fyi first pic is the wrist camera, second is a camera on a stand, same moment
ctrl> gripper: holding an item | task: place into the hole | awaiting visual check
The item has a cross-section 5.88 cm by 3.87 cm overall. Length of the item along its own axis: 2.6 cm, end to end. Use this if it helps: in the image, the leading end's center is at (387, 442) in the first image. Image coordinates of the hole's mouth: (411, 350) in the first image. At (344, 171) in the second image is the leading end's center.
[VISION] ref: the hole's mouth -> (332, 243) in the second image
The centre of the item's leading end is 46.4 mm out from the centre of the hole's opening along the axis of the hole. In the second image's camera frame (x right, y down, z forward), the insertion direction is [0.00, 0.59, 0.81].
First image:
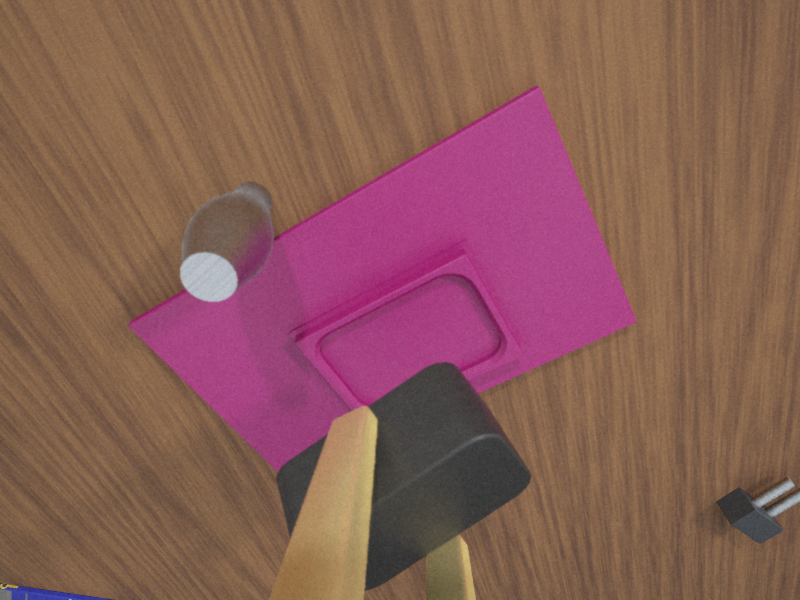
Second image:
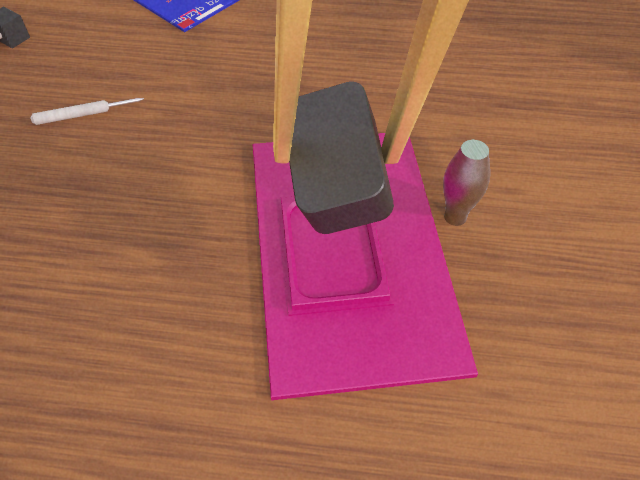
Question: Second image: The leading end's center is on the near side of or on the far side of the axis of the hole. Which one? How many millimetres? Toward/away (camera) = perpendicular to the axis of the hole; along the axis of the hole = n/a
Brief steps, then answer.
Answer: The second image: leading end at (344, 171), hole at (332, 243)
The first image: leading end at (387, 442), hole at (411, 350)
Let g be the gap along the axis, d the offset away from the second image's camera, and s the offset to the right in the second image
s ≈ 4.4 mm
In the second image it looks 33.7 mm out along the axis: 0.58 g + 0.81 d - 0.01 s = 33.7
In the first image it looks -9.1 mm across the axis (right is positive): -0.96 d - 0.27 s = -9.1
Solving: g = 46.7 mm, d = 8.2 mm
Final answer: far side, 8.2 mm

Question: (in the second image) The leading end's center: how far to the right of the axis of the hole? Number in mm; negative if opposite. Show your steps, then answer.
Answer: Leading end at (344, 171), hole at (332, 243)
Gap along the axis ≈ 46.4 mm
Pushed straight in, it lands at (341, 231)
Its miss has a component of 8.4 px right
Scale that way ≈ 1.91 px/mm
Offset = 8.4 / 1.91 = 4.4 mm
Final answer: +4.4

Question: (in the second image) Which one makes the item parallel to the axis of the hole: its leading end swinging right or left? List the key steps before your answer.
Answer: Leading end at (344, 171)
20 mm back along its center line: (333, 150)
If it were straight, that would be at (345, 140)
The difference has a component of 11.4 px left
At about 2.28 px/mm, that's 11.4 / 2.28 = 5.0 mm
Its rear end leans asin(5.0 / 20) = 14° that way, so its leading end points right
Final answer: left

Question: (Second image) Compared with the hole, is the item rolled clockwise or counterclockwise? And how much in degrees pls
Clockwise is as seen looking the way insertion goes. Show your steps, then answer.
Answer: Across its leading end, its midline runs from (305, 181) to (383, 160)
Matched to the hole, that would run from (305, 181) to (383, 160)
So it's rolled about 0°
Final answer: 0 degrees

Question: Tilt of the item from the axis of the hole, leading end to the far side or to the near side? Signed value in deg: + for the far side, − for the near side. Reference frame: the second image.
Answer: +15
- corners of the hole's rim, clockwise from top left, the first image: (310, 346), (460, 269), (509, 353), (369, 418)
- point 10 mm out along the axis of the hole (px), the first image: (412, 367)
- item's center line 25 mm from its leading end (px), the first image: (421, 519)
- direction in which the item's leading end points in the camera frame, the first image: [-0.36, -0.60, 0.72]
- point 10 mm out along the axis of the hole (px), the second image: (332, 231)
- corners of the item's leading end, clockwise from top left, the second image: (297, 130), (371, 109), (395, 216), (314, 236)
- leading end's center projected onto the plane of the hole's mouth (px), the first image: (385, 347)
